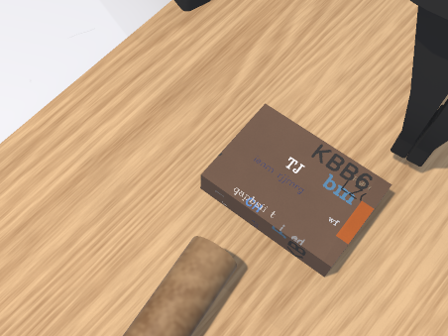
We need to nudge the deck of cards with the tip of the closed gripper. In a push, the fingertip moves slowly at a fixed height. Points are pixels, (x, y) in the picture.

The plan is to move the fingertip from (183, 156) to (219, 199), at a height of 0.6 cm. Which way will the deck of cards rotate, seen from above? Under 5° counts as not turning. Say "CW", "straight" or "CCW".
CCW
